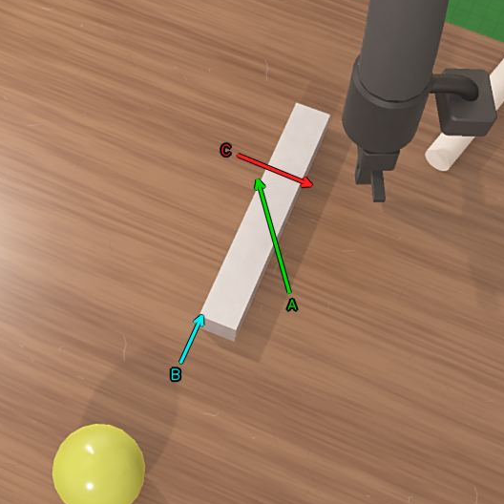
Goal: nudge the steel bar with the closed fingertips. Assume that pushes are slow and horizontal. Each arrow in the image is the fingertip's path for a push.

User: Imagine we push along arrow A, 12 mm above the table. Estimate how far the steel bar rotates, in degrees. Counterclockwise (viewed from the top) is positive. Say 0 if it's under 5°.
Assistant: 0
